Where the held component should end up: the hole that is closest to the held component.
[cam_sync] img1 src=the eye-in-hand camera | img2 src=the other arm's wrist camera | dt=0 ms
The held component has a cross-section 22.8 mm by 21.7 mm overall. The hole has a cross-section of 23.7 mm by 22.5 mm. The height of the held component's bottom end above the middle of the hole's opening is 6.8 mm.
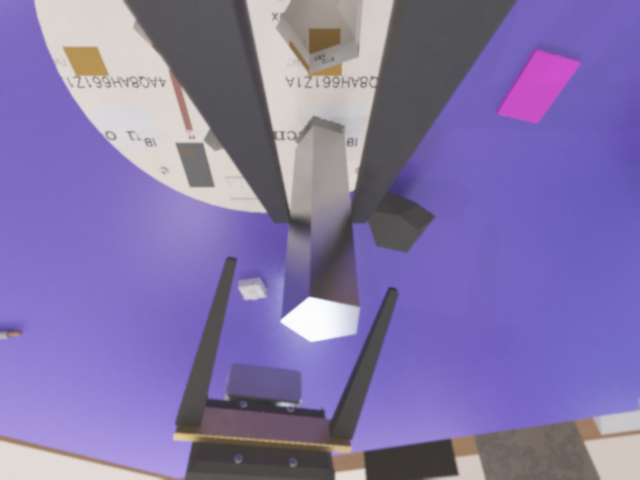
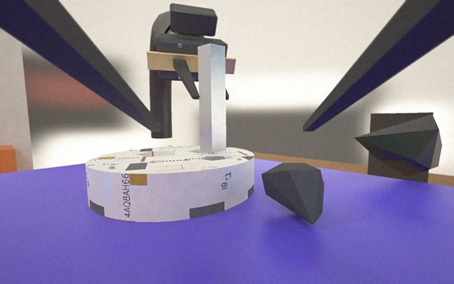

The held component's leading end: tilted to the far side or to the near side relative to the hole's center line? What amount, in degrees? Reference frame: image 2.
0°
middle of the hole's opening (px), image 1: (322, 140)
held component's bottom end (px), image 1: (322, 148)
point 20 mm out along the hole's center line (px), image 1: (322, 165)
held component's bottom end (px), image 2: (213, 150)
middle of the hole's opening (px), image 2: (213, 158)
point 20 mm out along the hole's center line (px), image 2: (213, 135)
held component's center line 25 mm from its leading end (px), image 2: (213, 122)
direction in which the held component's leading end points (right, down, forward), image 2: [0.01, 1.00, 0.10]
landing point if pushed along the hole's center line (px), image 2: (213, 158)
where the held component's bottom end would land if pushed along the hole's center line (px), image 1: (322, 140)
